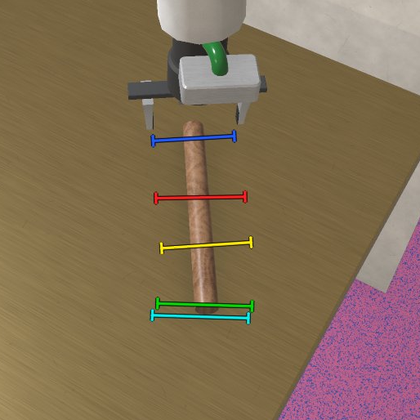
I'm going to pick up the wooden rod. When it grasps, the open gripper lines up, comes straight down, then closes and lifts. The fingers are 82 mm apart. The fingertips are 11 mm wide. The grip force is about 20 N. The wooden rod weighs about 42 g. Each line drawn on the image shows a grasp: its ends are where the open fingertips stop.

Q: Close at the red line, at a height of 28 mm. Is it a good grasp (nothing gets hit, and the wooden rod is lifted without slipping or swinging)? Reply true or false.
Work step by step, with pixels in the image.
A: Open fingertips: (156, 198) and (245, 196)
Way in: clear.
Between the pads: nothing. They close 8 mm short of it.
Answer: false
